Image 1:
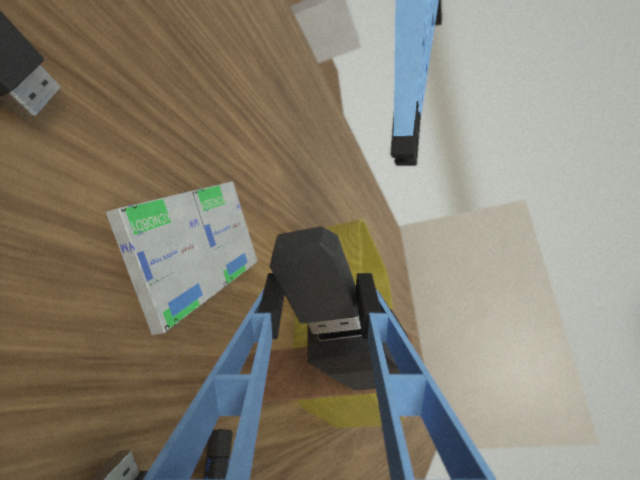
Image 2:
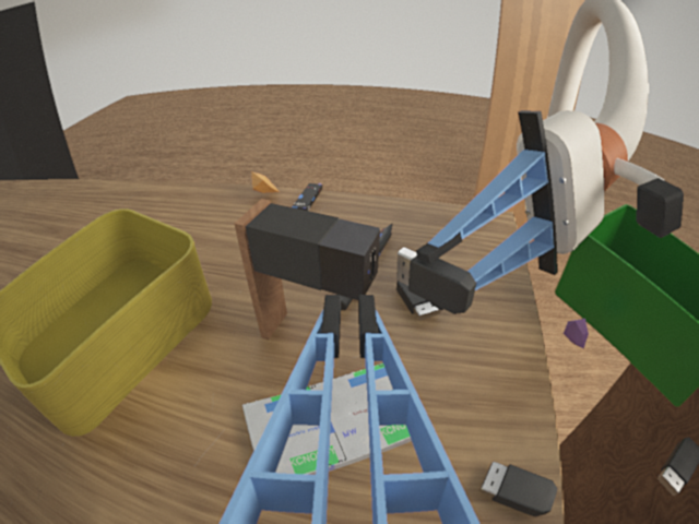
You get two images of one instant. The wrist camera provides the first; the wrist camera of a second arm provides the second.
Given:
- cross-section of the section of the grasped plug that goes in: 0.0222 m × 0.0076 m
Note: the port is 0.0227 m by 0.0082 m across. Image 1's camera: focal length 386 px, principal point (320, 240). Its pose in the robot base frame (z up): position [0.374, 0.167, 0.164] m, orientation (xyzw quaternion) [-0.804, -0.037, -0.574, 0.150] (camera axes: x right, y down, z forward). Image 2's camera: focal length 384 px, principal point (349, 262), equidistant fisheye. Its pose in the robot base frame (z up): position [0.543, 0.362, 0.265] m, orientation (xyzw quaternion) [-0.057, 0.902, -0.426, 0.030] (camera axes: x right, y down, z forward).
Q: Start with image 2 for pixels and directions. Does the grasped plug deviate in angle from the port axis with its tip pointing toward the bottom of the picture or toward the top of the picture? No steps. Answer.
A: Up

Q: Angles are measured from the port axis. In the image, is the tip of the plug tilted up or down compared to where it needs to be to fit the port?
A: up

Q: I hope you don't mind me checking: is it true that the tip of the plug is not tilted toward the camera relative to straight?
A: Yes

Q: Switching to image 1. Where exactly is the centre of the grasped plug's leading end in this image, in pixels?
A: (336, 324)

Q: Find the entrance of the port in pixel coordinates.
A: (340, 329)

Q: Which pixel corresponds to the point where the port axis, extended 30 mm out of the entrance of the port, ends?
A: (317, 308)

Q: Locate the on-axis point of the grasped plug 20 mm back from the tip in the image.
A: (323, 294)

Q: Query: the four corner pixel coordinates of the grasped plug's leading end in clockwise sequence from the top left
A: (313, 320), (362, 314), (362, 329), (311, 334)

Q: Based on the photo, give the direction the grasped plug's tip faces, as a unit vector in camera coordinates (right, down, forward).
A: [0.30, 0.74, 0.60]

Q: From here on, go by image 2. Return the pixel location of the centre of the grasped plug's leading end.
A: (400, 263)

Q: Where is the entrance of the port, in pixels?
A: (372, 265)

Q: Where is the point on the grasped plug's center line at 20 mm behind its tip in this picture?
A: (427, 276)

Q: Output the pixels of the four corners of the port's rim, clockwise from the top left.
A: (375, 247), (373, 274), (369, 282), (370, 254)

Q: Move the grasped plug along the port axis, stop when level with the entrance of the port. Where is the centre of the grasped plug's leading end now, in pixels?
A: (374, 257)

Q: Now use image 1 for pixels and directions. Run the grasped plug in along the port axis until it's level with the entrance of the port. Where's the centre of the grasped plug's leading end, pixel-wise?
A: (348, 335)

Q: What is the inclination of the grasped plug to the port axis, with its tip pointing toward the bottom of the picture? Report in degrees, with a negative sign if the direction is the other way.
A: +20

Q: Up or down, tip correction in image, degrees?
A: Up 20°

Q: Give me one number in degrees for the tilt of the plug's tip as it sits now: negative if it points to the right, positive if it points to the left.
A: +2°

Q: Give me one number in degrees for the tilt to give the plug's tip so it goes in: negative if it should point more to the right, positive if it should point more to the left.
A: -2°
